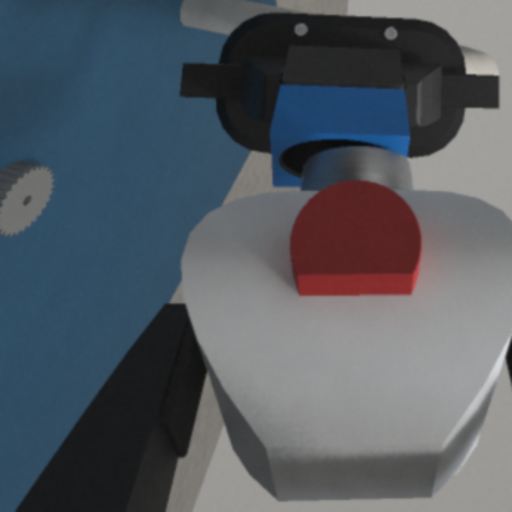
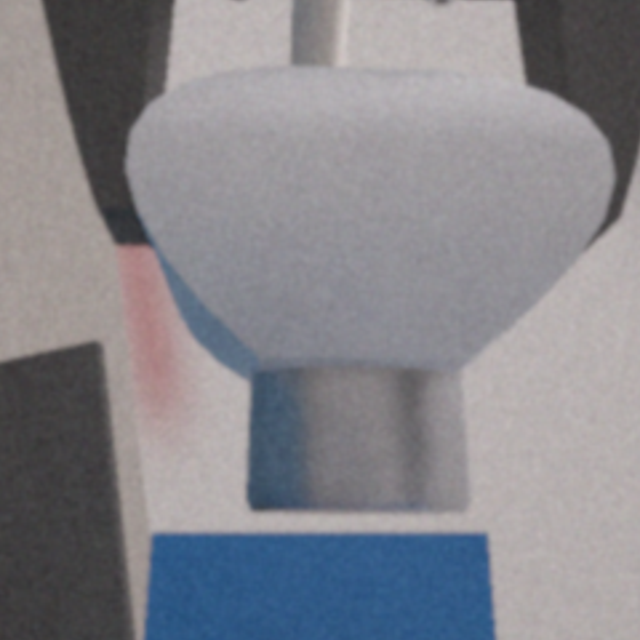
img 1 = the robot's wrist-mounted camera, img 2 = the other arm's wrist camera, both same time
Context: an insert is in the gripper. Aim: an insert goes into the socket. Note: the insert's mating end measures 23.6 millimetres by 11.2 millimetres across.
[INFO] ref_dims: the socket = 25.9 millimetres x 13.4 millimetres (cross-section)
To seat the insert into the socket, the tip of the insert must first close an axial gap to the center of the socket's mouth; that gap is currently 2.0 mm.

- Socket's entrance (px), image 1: (339, 162)
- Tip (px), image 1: (357, 163)
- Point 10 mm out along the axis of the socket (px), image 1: (337, 202)
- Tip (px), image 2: (359, 512)
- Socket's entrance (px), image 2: (319, 533)
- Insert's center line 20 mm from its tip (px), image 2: (355, 321)
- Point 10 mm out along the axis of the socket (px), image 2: (319, 429)
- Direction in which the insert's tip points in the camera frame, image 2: [0.00, 0.90, -0.43]
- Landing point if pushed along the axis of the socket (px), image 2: (359, 533)
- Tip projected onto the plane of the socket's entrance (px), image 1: (357, 156)
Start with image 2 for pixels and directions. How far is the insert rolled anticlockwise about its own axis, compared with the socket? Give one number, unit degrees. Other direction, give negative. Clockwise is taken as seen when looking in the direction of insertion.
3
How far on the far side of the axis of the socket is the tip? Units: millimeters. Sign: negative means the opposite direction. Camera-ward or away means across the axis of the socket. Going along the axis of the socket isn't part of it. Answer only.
2.3
